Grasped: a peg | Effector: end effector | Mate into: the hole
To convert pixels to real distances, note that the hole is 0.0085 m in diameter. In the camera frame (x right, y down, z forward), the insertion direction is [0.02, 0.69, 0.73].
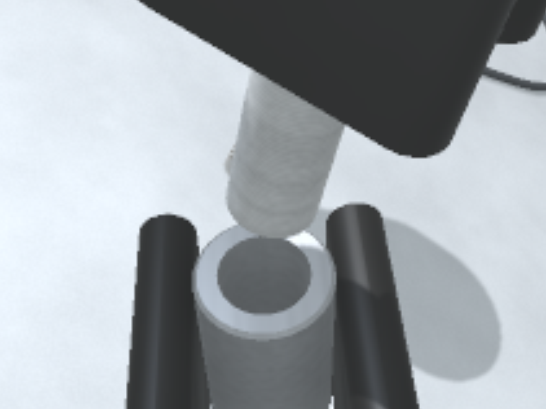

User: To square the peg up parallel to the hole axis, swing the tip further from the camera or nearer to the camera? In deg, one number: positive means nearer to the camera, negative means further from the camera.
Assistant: 1.1
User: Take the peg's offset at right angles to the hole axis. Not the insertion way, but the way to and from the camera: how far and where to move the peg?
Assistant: 2.6 mm closer to the camera
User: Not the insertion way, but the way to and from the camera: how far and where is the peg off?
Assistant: 2.6 mm too far from the camera
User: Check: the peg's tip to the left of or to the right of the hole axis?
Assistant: right
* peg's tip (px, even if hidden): (269, 208)
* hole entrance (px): (264, 273)
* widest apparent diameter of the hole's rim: 94 px
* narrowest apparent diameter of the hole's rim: 78 px
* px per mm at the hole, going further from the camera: 9.3
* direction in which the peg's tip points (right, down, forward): [-0.17, 0.67, 0.72]
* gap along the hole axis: 6.0 mm
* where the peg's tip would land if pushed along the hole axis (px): (271, 249)
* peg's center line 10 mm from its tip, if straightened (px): (266, 128)
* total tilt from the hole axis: 10.7°
